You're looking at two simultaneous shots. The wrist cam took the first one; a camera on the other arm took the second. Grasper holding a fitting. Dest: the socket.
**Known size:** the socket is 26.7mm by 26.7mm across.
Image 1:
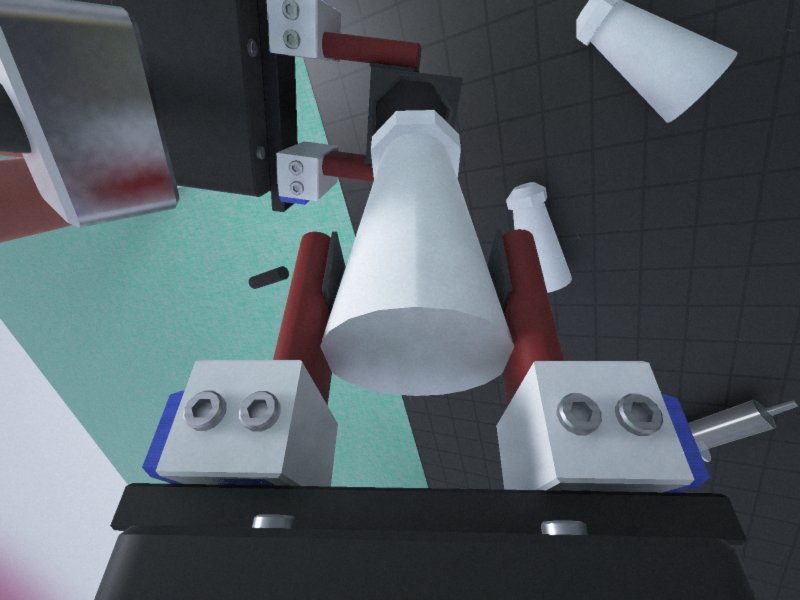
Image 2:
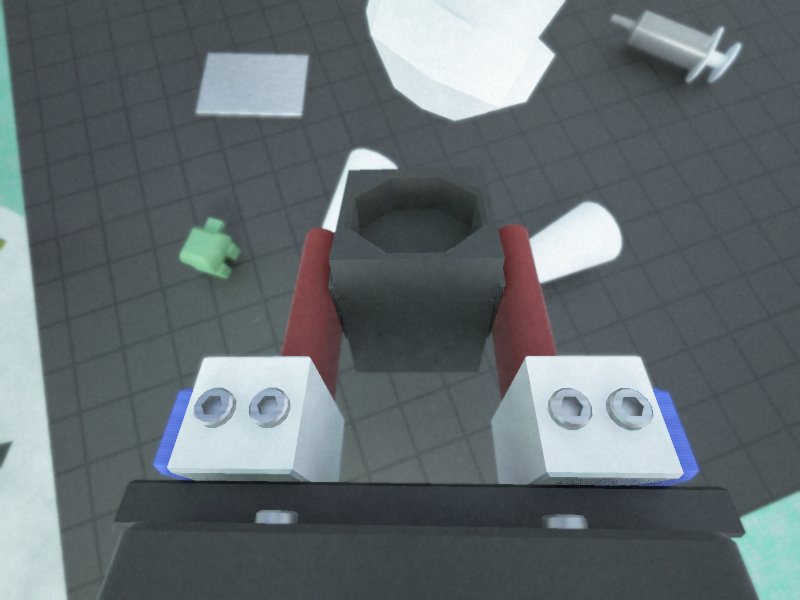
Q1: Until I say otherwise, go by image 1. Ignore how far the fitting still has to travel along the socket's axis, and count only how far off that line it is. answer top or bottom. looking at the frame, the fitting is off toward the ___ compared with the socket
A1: bottom
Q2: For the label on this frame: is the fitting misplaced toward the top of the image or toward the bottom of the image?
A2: Bottom
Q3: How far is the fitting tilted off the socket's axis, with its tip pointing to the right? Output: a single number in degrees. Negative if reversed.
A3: 2.2
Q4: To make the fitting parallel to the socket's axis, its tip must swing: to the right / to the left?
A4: Left
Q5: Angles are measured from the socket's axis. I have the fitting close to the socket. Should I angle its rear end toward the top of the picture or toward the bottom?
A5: Top
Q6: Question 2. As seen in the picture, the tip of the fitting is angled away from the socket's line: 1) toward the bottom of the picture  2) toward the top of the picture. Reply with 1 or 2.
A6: 2
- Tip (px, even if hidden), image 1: (415, 140)
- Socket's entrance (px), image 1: (411, 123)
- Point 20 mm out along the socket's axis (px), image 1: (414, 130)
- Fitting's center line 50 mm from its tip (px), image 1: (415, 258)
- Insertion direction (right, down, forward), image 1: [-0.02, -0.52, 0.86]
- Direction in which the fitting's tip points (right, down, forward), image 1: [0.02, -0.82, 0.57]
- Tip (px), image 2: (431, 95)
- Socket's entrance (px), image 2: (415, 207)
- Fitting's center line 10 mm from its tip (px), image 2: (460, 28)
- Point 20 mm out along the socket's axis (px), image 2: (414, 107)
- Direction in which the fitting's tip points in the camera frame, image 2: [-0.38, 0.61, 0.70]
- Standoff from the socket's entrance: 22 mm
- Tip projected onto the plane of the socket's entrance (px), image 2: (428, 205)
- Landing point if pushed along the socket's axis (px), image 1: (412, 131)
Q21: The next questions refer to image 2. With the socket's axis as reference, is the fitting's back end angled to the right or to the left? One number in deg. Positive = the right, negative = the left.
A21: 24.2
